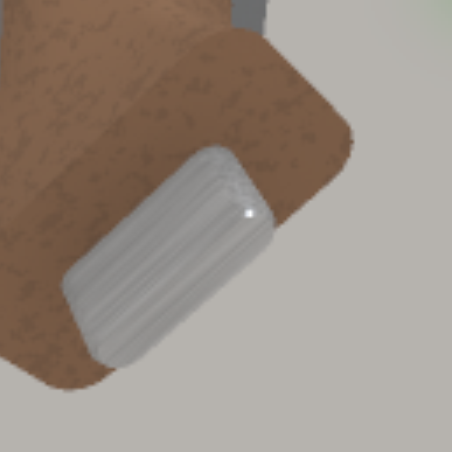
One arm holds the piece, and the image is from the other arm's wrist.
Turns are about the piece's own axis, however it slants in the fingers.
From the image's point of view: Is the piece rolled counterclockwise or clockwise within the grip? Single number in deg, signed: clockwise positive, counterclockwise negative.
29

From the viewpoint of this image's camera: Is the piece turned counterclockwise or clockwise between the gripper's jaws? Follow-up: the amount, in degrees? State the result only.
clockwise, 29 degrees

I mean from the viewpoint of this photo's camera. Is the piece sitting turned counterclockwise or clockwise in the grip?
clockwise

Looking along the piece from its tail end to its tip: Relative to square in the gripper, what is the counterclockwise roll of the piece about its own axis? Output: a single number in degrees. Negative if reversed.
29
